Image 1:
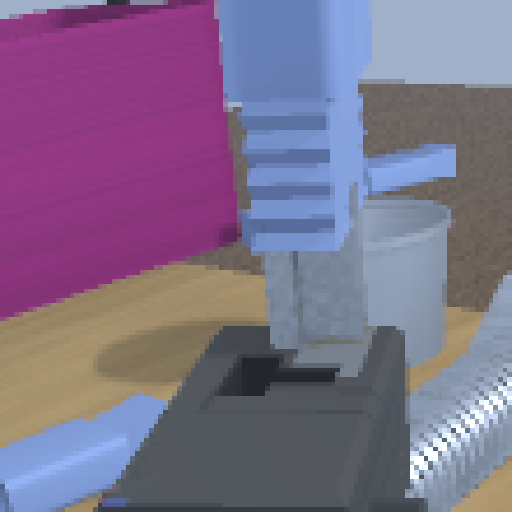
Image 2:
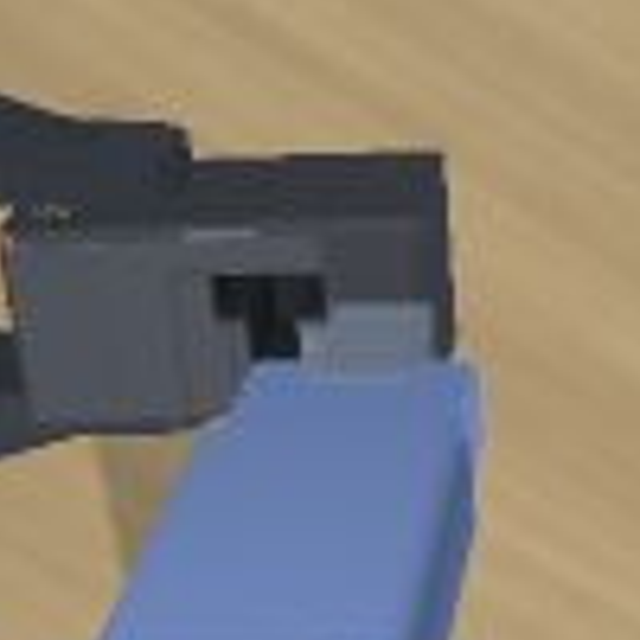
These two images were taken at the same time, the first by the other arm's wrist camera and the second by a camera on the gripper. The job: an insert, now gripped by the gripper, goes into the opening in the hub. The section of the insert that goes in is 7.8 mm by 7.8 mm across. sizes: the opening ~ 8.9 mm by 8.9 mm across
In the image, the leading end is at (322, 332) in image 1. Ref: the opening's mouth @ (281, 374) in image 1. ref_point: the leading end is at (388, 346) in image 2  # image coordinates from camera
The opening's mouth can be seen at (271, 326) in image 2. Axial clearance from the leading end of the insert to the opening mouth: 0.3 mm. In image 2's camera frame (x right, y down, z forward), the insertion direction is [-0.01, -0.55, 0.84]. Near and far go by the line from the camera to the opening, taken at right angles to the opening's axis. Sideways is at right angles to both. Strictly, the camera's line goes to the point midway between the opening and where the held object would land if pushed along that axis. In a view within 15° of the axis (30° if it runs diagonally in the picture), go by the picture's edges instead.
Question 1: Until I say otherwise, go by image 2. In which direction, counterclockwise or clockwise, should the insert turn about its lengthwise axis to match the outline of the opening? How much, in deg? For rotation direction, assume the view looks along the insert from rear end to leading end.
0°

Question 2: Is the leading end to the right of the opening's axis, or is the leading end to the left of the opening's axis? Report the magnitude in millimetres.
right, 9.5 mm
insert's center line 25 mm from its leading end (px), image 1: (302, 57)
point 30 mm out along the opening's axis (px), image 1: (261, 16)
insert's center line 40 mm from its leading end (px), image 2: (288, 615)
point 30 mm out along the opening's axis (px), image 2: (193, 518)
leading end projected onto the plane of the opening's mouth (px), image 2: (388, 344)
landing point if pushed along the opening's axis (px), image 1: (322, 335)
